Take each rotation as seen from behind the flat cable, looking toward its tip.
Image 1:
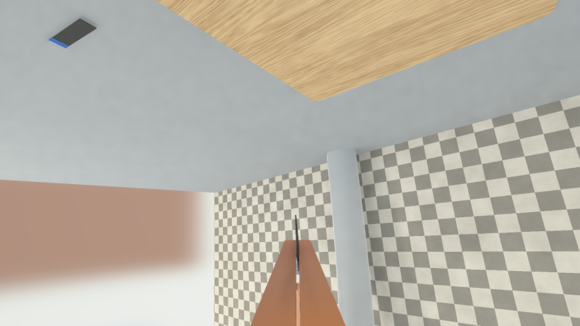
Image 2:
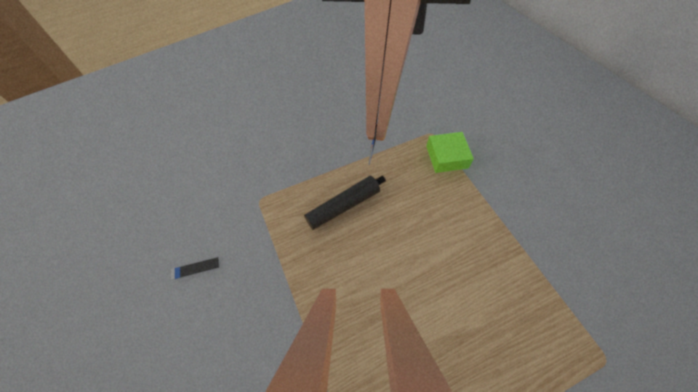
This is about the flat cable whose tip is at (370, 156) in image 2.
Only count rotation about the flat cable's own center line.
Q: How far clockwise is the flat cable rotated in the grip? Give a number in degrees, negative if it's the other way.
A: -5
